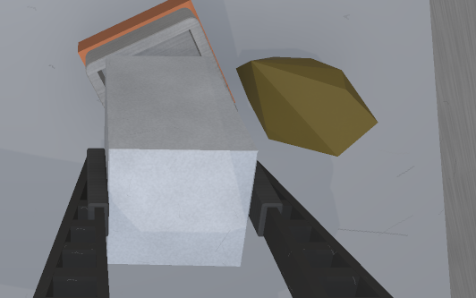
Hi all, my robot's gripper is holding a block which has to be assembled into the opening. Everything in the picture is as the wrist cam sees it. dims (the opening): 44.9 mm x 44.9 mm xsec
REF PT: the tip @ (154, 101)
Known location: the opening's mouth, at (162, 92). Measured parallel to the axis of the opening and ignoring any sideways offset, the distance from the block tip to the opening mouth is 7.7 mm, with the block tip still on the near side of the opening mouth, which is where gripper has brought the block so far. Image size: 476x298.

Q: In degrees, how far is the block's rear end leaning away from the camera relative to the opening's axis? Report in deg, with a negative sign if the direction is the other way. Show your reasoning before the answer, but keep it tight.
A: If it were straight, the block would be seen about 26° from end-on
It's seen about 28° from end-on
Its rear end leans 28 - 26 = 2° farther from the camera, so its tip points closer to the camera
Final answer: 2

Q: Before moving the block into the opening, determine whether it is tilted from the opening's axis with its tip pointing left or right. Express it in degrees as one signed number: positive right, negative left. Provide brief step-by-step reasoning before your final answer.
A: Tip at (154, 101)
50 mm back along its center line: (168, 166)
If it were straight, that would be at (172, 162)
The difference has a component of 4.7 px left
At about 2.86 px/mm, that's 4.7 / 2.86 = 1.6 mm
Its rear end leans asin(1.6 / 50) = 2° that way, so its tip points right
Final answer: 2

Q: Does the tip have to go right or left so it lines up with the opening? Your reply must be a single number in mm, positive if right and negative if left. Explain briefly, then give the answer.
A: Tip at (154, 101), opening at (162, 92)
Gap along the axis ≈ 7.7 mm
Pushed straight in, it lands at (152, 94)
Its miss has a component of 10.8 px left
Scale that way ≈ 2.21 px/mm
Offset = 10.8 / 2.21 = 4.9 mm
Final answer: 4.9

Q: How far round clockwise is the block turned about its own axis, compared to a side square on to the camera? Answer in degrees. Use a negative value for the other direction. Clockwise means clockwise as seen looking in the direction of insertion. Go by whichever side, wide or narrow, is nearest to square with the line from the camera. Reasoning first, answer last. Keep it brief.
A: Across its tip, its midline runs from (105, 100) to (202, 102)
Square to the camera, that would run from (107, 111) to (202, 91)
So it's rolled about 14° clockwise
Final answer: 14

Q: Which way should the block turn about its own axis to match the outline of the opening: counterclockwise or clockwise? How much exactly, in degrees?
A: Counterclockwise, 26 degrees

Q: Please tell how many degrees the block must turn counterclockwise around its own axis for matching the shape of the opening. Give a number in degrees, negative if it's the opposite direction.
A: 26

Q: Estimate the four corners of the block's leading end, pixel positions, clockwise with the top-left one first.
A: (106, 56), (207, 57), (198, 143), (105, 142)
